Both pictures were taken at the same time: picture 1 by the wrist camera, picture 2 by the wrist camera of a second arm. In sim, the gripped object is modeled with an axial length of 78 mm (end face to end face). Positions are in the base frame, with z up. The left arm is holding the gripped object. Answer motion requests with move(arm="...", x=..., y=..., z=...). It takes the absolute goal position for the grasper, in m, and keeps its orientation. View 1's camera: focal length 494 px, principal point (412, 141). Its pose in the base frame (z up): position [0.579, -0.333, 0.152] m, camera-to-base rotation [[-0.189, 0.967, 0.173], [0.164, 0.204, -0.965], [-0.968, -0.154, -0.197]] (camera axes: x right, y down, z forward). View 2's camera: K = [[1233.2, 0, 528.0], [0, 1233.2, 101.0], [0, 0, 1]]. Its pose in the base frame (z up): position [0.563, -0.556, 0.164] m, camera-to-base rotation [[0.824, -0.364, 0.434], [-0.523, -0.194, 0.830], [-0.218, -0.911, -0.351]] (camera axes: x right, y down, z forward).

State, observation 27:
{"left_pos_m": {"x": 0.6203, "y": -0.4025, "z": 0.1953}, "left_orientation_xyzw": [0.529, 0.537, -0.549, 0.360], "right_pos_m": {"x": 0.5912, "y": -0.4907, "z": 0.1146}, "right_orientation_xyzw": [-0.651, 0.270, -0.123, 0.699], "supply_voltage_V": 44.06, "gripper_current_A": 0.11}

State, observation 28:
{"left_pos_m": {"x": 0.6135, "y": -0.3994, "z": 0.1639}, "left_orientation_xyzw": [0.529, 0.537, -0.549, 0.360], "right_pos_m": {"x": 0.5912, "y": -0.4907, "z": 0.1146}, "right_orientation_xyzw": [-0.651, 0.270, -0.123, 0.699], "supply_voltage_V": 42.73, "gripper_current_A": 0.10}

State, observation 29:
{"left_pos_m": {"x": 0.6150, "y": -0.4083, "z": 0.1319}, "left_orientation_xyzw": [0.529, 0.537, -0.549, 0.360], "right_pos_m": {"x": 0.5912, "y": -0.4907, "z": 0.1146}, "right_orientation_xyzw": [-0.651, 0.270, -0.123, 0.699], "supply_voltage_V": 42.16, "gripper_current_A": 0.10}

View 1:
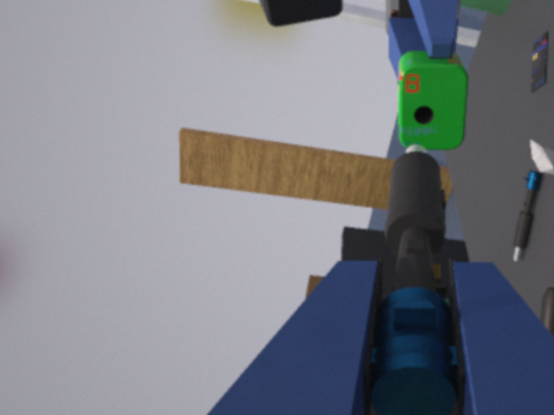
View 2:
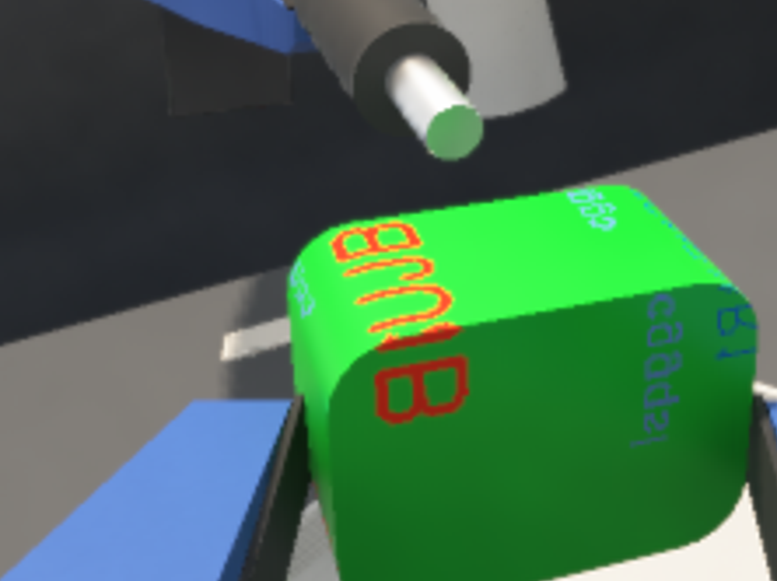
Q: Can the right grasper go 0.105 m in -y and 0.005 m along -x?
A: move(arm="right", x=0.5862, y=-0.5957, z=0.1146)

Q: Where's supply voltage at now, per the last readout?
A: 42.16 V

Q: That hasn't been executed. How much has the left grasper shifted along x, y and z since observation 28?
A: {"x": 0.0015, "y": -0.0089, "z": -0.0320}
